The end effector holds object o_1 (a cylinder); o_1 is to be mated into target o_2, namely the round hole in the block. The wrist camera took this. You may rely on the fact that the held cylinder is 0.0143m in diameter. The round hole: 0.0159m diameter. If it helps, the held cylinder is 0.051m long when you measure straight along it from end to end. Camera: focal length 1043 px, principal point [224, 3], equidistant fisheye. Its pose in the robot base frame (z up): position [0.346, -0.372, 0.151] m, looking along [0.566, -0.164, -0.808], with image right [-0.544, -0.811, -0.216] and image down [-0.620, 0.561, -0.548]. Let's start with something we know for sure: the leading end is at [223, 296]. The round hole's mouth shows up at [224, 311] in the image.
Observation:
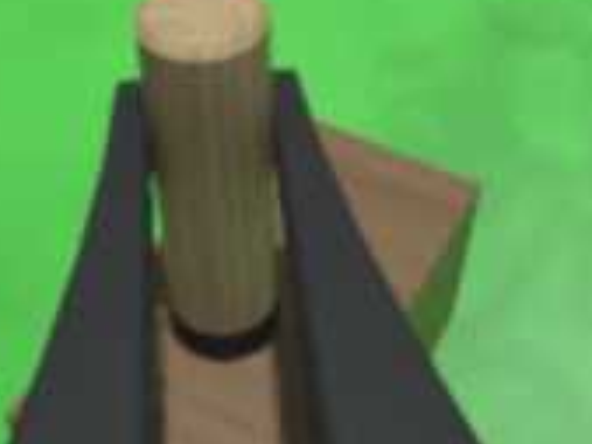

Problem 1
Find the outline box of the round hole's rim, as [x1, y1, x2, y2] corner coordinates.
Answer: [168, 267, 280, 358]

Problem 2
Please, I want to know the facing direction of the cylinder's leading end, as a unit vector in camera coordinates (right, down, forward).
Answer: [0.04, 0.78, 0.62]

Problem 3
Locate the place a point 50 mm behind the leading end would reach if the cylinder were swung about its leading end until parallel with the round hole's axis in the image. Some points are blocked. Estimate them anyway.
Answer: [205, 15]

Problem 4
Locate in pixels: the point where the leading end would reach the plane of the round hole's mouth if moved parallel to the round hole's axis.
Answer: [224, 315]

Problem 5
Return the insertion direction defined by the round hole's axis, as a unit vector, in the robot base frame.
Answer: [-0.15, 0.31, -0.94]

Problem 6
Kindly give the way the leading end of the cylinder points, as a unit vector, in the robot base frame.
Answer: [-0.16, 0.30, -0.94]

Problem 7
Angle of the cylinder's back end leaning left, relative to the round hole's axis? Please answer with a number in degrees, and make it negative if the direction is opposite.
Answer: 0.4
